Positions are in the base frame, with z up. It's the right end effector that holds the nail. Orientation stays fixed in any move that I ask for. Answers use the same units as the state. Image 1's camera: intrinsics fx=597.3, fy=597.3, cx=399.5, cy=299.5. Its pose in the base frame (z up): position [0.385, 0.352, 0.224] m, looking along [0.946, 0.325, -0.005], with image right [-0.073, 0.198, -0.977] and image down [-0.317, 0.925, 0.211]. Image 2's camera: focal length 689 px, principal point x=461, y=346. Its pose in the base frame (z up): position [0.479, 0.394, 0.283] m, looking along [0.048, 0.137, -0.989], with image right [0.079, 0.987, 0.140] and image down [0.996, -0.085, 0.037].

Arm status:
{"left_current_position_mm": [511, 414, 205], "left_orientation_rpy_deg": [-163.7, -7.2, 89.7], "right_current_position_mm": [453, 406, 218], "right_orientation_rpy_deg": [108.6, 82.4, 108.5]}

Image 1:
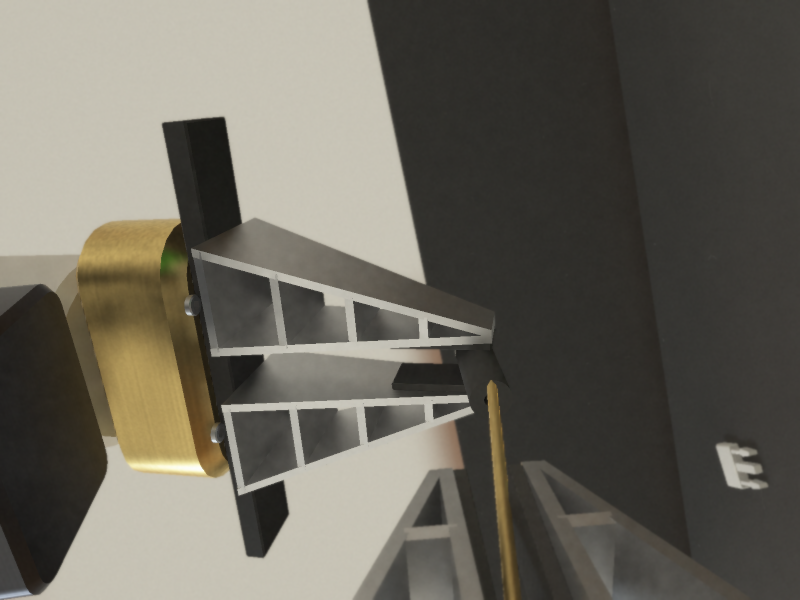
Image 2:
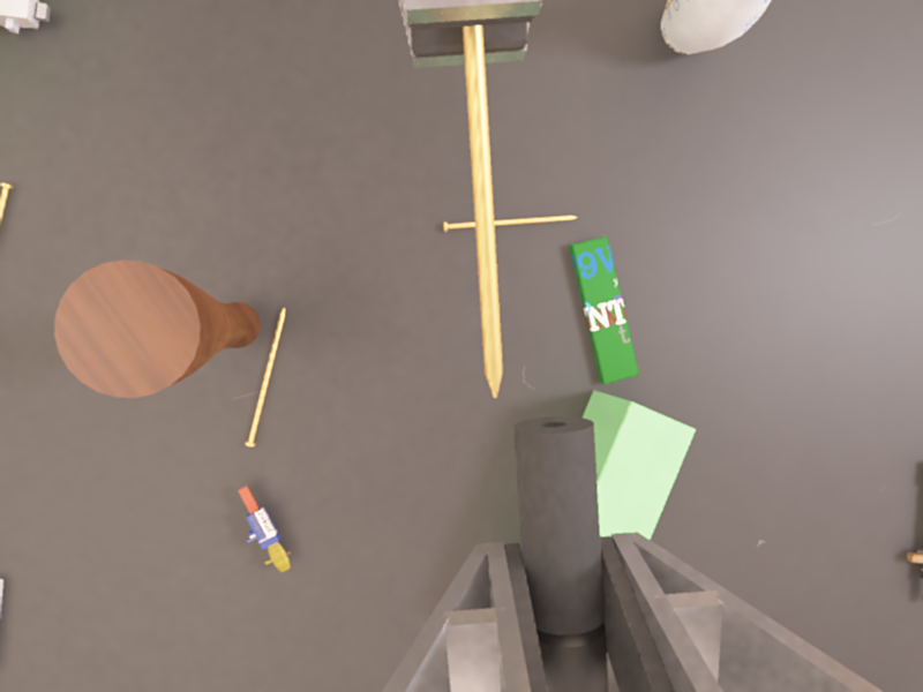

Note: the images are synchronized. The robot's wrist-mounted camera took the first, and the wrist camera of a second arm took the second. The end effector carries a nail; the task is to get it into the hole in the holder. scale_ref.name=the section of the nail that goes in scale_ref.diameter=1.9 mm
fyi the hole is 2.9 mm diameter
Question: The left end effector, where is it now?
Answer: [511, 414, 205]
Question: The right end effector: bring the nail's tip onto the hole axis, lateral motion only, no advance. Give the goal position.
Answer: [453, 412, 218]
